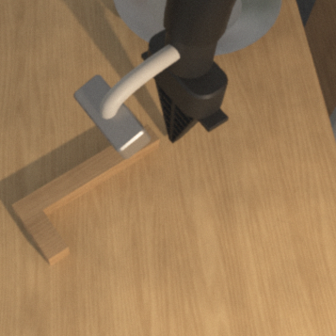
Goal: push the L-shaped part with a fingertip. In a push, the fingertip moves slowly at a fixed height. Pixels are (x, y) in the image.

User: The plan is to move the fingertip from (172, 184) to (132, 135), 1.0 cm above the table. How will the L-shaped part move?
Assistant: It slides, and turns counterclockwise by about 15° (seen from above).

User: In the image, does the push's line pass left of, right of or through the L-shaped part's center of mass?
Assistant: Right of it

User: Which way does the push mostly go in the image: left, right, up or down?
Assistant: up
